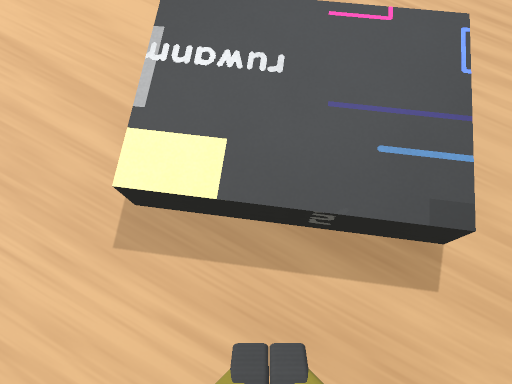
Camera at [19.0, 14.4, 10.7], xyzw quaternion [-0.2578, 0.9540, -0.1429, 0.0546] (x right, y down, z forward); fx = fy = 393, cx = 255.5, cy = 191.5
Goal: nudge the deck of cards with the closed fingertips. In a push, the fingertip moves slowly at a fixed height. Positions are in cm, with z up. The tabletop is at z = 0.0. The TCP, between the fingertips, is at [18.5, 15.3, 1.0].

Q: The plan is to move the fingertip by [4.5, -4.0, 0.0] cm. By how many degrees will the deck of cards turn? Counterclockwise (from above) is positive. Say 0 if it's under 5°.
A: -25

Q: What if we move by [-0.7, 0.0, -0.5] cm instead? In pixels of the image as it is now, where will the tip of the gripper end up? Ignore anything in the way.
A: [293, 377]

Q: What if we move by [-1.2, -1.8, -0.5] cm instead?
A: [346, 319]

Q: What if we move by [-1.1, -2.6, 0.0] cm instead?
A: [365, 289]
